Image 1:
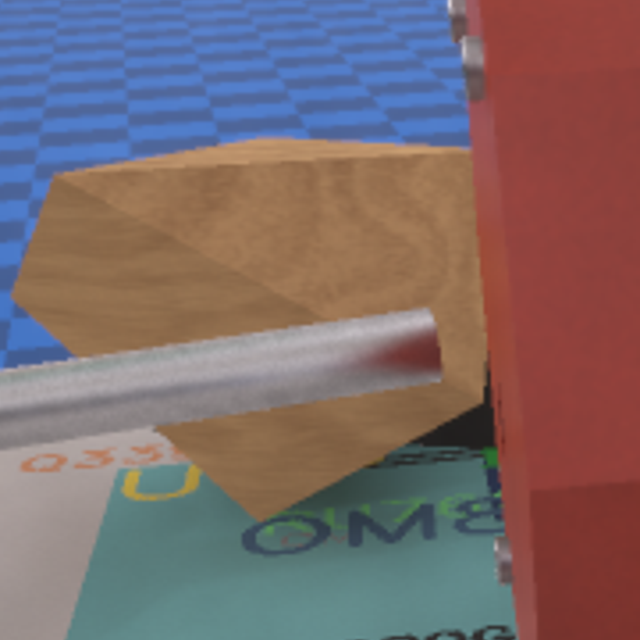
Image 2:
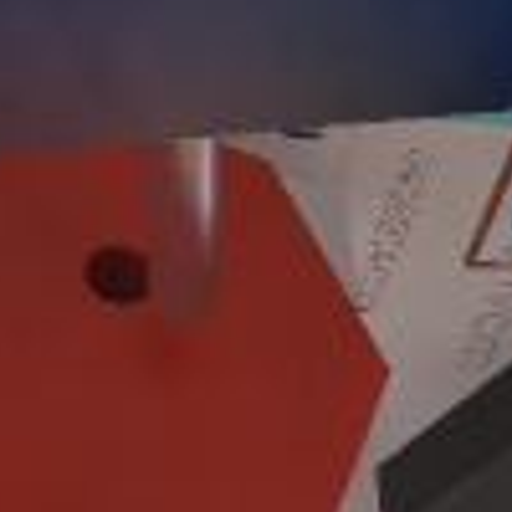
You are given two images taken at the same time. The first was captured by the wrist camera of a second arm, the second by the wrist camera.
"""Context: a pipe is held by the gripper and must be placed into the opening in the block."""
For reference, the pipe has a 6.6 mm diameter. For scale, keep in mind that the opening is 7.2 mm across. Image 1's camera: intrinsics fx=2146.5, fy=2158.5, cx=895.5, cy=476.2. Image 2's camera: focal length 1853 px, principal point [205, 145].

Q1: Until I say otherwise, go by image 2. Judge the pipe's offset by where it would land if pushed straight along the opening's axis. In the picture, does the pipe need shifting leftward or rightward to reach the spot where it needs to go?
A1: It needs shifting leftward.

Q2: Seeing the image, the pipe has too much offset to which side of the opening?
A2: The right

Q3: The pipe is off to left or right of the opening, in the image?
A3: Right

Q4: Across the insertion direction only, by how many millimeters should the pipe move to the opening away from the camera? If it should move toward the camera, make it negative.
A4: +4.5 mm

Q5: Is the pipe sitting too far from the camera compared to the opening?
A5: No

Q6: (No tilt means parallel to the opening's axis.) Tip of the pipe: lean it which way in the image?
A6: Left
